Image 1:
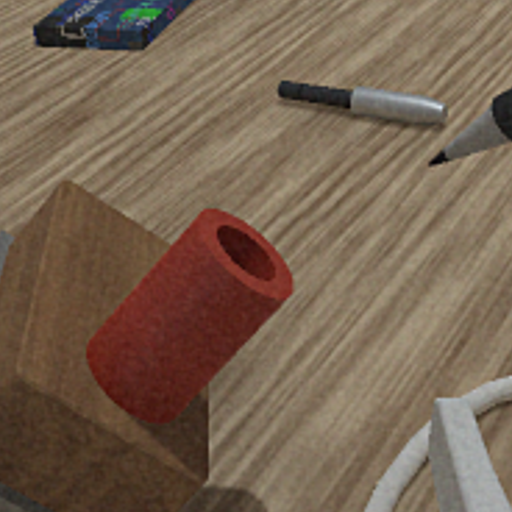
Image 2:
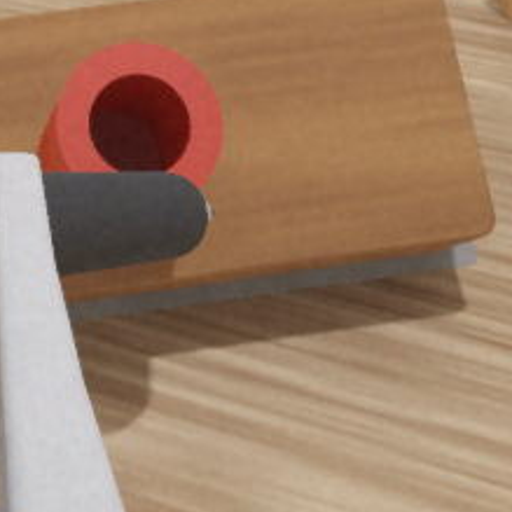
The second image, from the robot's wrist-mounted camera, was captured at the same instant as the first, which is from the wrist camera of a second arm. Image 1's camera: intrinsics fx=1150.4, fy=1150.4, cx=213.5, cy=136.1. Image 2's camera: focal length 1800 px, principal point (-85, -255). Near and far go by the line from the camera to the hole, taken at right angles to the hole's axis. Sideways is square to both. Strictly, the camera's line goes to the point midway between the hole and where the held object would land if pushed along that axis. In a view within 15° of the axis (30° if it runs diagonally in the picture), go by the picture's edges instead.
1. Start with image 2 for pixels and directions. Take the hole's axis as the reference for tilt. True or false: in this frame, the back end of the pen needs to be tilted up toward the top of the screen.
True
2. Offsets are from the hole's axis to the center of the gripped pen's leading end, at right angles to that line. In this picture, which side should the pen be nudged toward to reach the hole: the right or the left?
It should be nudged toward the left.
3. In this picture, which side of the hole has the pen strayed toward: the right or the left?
It has strayed toward the right.
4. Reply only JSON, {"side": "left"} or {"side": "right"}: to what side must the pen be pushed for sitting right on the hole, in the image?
{"side": "left"}
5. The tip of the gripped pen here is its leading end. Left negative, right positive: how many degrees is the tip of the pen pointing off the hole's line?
24°
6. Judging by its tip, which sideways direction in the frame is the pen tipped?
Right
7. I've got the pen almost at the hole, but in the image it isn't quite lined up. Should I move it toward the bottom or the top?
top
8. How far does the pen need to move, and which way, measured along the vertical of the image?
15.2 mm toward the top
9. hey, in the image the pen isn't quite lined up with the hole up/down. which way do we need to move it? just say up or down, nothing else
up
